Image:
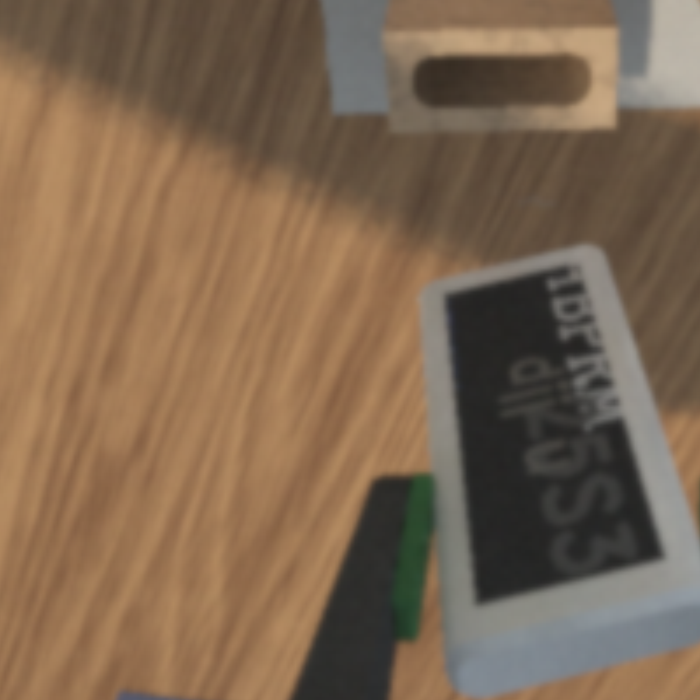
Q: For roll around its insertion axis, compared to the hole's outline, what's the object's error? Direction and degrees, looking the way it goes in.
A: Counterclockwise 11.1°

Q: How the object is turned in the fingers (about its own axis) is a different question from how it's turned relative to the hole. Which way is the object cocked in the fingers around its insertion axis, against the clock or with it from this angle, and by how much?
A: Against the clock, 11.1°

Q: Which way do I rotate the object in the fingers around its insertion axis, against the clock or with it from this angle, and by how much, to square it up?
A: With the clock, 11.1°

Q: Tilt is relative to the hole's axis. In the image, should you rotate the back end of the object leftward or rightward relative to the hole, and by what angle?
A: Leftward, 4.9°

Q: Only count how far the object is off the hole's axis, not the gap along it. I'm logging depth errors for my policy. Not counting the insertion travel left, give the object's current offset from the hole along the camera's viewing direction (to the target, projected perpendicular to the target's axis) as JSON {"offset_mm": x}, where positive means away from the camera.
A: {"offset_mm": 18.1}
